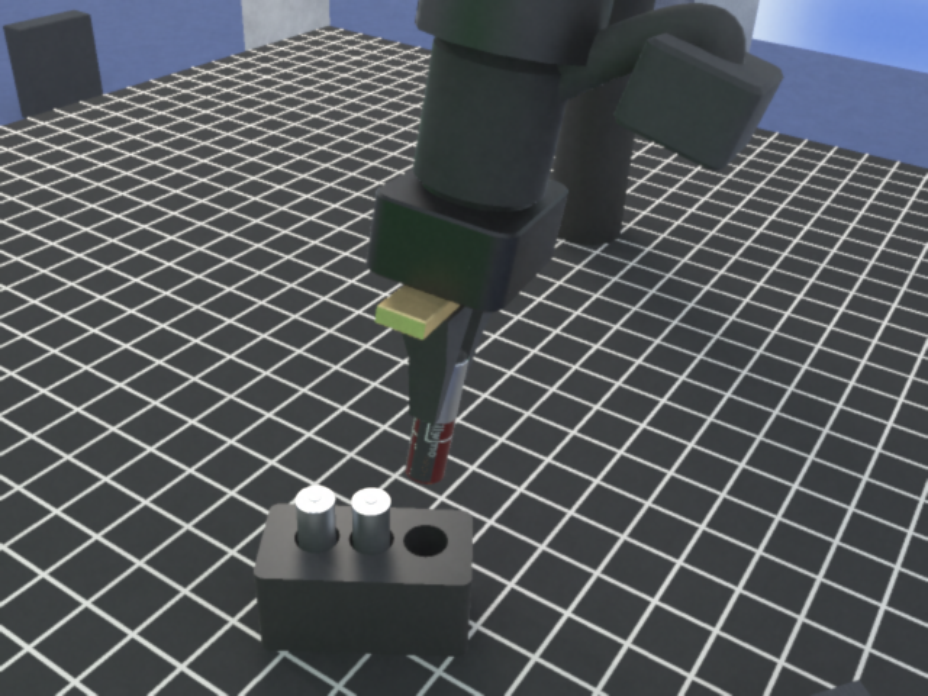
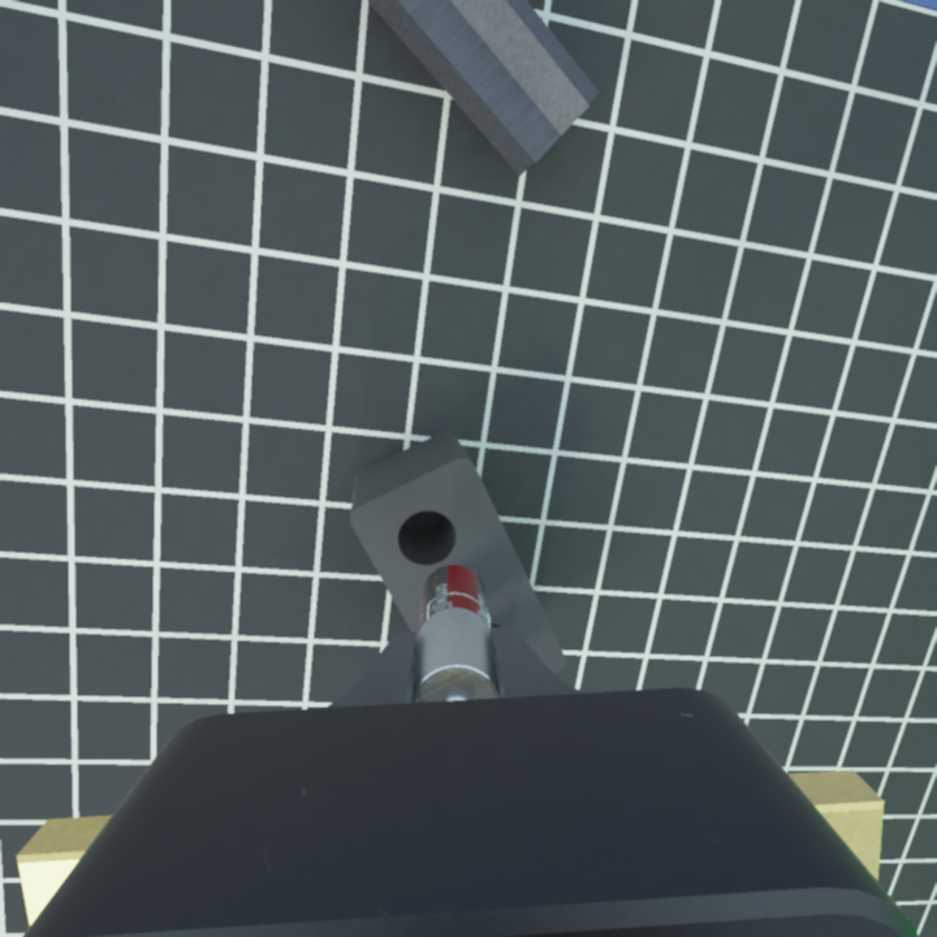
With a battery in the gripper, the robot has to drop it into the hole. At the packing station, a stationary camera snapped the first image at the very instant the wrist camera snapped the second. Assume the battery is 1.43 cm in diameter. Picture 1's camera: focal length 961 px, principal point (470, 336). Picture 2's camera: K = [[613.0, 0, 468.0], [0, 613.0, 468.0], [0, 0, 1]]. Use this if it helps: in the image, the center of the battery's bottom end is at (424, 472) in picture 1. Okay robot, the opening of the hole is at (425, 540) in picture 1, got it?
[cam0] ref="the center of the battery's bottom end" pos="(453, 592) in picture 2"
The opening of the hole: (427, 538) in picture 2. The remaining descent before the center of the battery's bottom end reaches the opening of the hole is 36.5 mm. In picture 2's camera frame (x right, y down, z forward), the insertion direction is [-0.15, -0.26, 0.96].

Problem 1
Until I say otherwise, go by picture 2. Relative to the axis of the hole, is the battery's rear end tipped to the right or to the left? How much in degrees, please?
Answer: Left, 5 degrees
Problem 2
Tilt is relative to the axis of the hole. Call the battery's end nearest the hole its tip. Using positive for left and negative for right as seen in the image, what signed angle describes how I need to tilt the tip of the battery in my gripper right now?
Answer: 5°
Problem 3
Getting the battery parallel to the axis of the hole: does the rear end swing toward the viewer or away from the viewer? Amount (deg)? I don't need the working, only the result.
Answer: Away, 7 degrees
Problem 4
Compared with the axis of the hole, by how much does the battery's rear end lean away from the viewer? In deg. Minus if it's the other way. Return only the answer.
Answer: -7
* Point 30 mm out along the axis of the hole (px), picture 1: (427, 480)
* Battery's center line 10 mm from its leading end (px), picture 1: (428, 449)
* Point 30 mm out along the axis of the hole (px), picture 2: (437, 582)
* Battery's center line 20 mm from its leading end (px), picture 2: (454, 628)
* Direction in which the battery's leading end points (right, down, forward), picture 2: [-0.04, -0.17, 0.99]
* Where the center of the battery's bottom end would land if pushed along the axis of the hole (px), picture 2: (437, 537)
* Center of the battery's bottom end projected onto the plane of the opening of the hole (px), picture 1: (422, 546)
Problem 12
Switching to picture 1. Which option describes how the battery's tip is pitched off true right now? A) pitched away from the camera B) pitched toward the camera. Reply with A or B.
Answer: B
